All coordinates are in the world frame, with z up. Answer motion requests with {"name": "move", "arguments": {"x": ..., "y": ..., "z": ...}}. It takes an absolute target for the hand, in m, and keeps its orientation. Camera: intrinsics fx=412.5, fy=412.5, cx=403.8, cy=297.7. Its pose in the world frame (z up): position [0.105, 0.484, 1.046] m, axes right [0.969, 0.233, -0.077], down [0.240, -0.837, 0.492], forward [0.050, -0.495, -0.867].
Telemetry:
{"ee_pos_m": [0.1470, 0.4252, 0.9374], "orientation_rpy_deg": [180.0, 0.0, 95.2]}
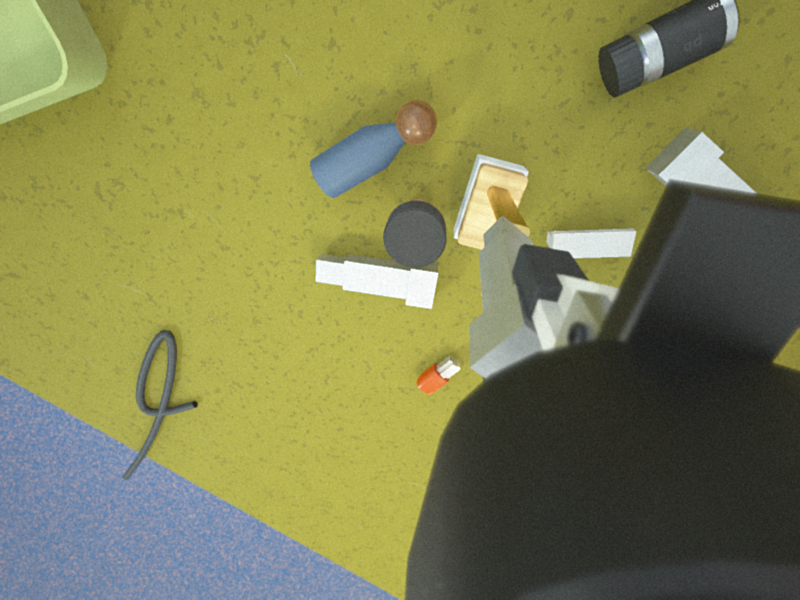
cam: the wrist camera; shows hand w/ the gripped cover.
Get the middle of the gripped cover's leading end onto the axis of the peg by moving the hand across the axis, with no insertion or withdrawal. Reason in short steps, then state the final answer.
Now at [0.1470, 0.4252, 0.9374]
Move by [0.0058, -0.0008, 0.0000]
x: 0.1470 + 0.0058 = 0.1528
y: 0.4252 - 0.0008 = 0.4244
z: 0.9374 + 0.0000 = 0.9374
Answer: {"name": "move", "arguments": {"x": 0.1528, "y": 0.4244, "z": 0.9374}}
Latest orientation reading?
[180.0, 0.0, 95.2]
